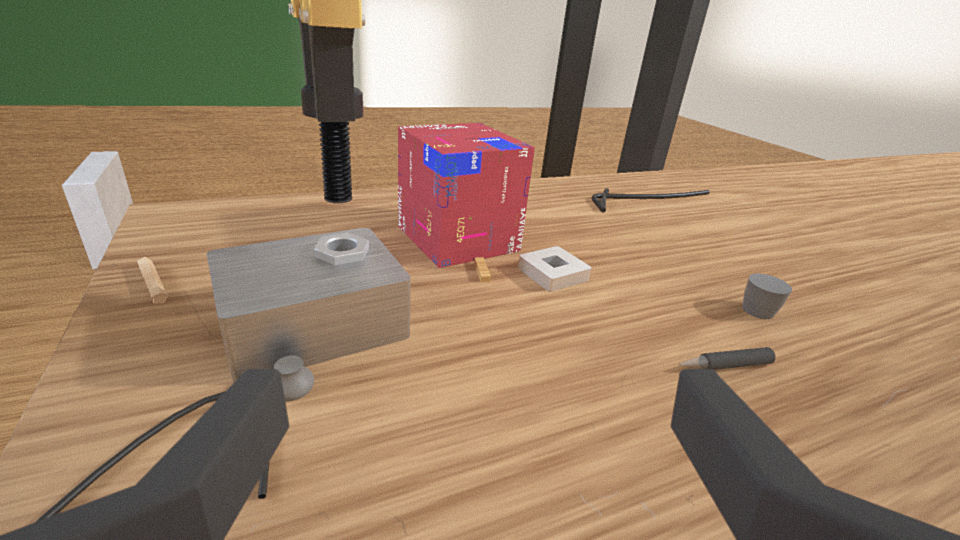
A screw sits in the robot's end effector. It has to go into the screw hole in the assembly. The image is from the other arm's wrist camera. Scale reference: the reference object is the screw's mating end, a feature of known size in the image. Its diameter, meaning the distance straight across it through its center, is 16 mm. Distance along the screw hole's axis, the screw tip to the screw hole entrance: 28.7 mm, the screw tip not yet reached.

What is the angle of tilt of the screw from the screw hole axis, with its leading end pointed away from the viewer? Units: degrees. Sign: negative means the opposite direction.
-1.3

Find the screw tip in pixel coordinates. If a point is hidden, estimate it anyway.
[338, 199]

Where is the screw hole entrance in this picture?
[341, 243]

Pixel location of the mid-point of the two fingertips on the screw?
[329, 111]

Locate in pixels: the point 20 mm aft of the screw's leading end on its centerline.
[336, 164]

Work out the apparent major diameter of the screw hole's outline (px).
30

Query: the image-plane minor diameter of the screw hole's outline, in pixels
13

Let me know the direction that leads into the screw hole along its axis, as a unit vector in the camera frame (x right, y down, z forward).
[-0.08, 0.87, 0.49]

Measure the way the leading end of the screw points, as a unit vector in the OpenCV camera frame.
[-0.09, 0.88, 0.47]

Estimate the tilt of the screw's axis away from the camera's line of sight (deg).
70.1

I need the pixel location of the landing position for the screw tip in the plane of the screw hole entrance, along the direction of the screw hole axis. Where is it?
[341, 244]

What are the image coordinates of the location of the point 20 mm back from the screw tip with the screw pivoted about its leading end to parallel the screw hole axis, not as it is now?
[336, 164]
